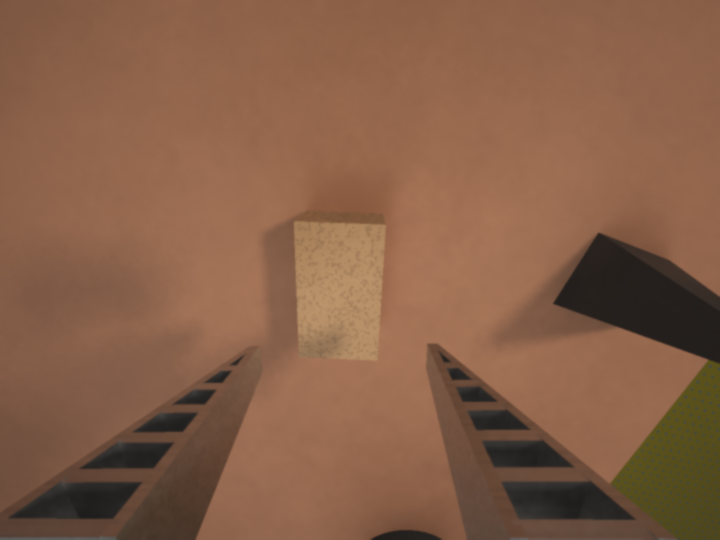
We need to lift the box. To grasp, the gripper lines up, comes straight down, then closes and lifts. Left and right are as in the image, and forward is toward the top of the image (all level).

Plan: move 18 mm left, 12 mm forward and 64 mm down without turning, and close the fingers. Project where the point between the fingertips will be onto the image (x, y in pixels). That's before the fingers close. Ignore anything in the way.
(317, 268)

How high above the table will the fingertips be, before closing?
13 mm

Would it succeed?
No
